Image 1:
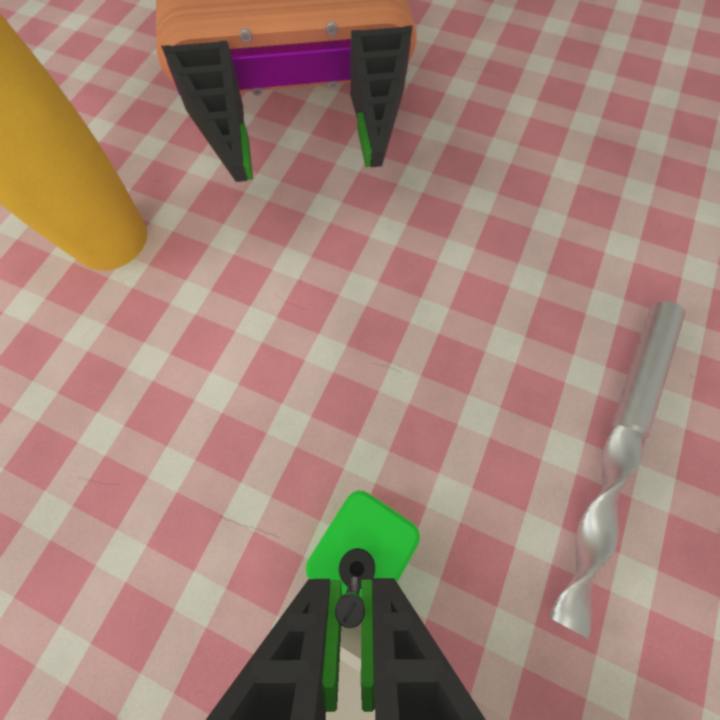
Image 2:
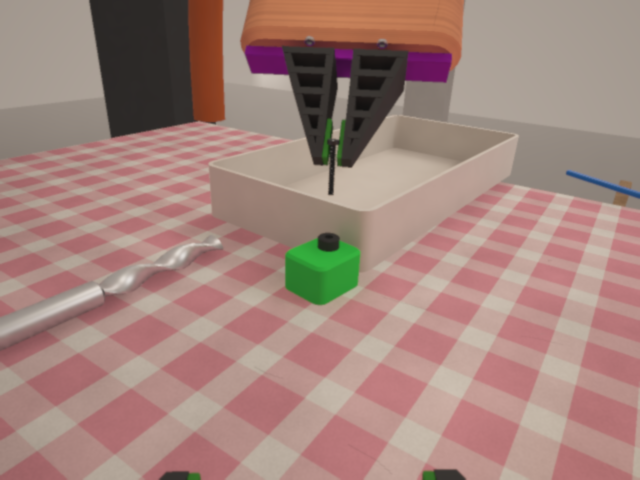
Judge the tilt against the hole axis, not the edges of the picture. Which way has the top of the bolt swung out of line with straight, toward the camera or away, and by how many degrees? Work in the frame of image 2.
Away from the camera, 5.0°

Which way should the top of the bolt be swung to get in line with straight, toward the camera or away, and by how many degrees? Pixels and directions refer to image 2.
Toward the camera, 5.0°

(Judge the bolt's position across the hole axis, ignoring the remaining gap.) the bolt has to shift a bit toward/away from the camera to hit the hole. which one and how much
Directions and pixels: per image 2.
toward, 1.6 mm

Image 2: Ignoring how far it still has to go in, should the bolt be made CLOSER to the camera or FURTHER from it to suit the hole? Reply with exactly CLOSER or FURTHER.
CLOSER
